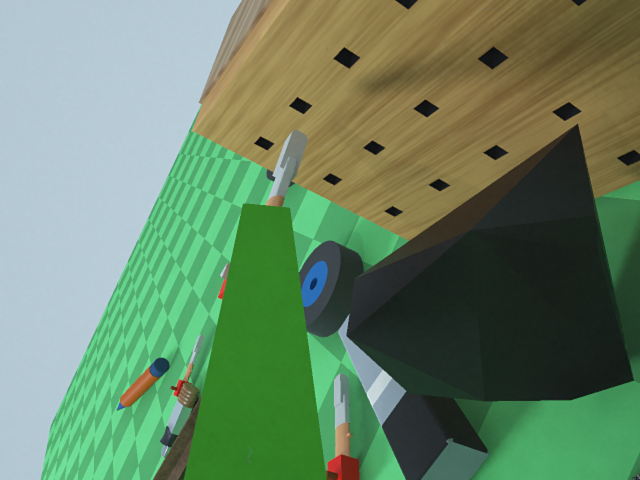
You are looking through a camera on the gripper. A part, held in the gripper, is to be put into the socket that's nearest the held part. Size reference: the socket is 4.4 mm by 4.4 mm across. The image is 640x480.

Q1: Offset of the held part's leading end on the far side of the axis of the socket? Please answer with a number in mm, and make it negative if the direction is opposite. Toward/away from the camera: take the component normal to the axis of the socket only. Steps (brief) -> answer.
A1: Leading end at [298, 134], socket at [300, 105]
Gap along the axis ≈ 11.1 mm
Pushed straight in, it lands at [307, 100]
Its miss has a component of 7.3 px closer to the camera
Scale that way ≈ 2.7 px/mm
Offset = 7.3 / 2.7 = 2.7 mm
So: -2.7
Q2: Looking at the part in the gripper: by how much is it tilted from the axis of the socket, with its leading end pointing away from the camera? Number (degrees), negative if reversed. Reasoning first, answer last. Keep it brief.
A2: If it were straight, the part would be seen about 52° from end-on
It's seen about 49° from end-on
Its rear end leans 52 - 49 = 3° closer to the camera, so its leading end points farther from the camera
So: 3
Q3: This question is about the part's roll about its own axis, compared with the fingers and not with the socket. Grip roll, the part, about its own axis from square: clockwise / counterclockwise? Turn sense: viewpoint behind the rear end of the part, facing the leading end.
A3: Clockwise
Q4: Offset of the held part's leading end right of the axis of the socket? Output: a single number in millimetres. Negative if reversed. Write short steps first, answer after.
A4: Leading end at [298, 134], socket at [300, 105]
Gap along the axis ≈ 11.1 mm
Pushed straight in, it lands at [307, 100]
Its miss has a component of 5.3 px right
Scale that way ≈ 4.02 px/mm
Offset = 5.3 / 4.02 = 1.3 mm
So: 1.3
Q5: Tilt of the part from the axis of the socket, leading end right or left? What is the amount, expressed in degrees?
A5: Right, 4°
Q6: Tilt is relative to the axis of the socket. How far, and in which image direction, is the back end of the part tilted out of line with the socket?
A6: 4° to the left
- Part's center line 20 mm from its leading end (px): [275, 200]
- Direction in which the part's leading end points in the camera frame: [0.23, -0.82, 0.53]
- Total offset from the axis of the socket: 3.0 mm
